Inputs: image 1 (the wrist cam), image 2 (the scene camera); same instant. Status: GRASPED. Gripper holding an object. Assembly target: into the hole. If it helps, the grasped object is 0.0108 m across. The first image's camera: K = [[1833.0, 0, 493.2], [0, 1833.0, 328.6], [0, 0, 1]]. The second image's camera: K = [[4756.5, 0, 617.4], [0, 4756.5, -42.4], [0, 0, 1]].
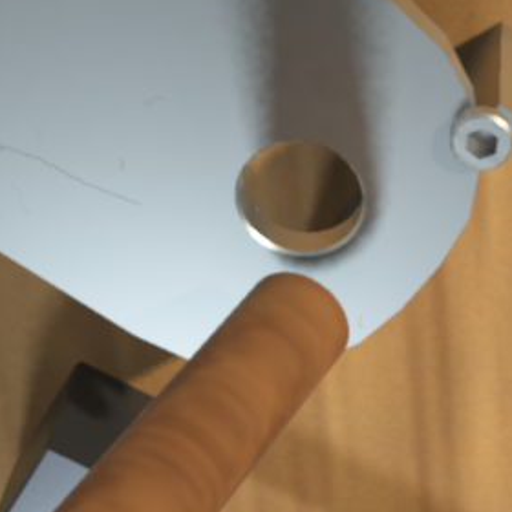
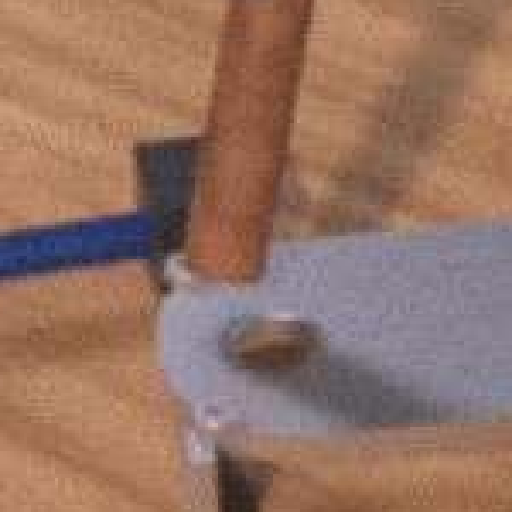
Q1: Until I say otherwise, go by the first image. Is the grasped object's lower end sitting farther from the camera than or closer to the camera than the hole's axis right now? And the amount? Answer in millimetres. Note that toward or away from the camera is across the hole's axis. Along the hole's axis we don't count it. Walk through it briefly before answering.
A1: The first image: leading end at (298,319), hole at (300,199)
The second image: leading end at (222,270), hole at (277,342)
Let g be the gap along the axis, d the offset away from the first image's camera, and s the offset to the right in the first image
s ≈ 2.2 mm
In the first image it looks 11.5 mm out along the axis: 0.48 g + 0.88 d - 0.01 s = 11.5
In the second image it looks 9.6 mm out along the axis: 0.83 g + 0.48 d - 0.27 s = 9.6
Solving: g = 6.9 mm, d = 9.3 mm
=> farther, 9.3 mm

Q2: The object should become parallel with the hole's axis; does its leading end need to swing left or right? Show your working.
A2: Leading end at (298,319)
20 mm back along its center line: (202,435)
If it were straight, that would be at (275,439)
The difference has a component of 72.6 px left
At about 11.37 px/mm, that's 72.6 / 11.37 = 6.4 mm
Its back end leans asin(6.4 / 20) = 19° that way, so its leading end points right
=> left

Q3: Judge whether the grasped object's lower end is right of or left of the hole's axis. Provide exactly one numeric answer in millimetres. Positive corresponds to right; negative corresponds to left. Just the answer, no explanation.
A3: 2.2

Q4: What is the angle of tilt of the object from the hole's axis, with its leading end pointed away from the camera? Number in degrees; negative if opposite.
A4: -6
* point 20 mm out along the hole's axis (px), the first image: (277,305)
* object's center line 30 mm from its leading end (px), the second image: (262,48)
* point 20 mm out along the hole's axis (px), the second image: (270,209)
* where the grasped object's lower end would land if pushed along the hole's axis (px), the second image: (225,314)
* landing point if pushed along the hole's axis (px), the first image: (305,284)

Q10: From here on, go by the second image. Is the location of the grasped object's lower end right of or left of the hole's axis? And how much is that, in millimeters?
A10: left, 6.5 mm

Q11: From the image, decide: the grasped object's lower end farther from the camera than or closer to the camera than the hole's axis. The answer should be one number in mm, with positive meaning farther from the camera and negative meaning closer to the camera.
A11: 7.1

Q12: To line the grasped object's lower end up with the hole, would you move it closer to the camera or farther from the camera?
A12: closer
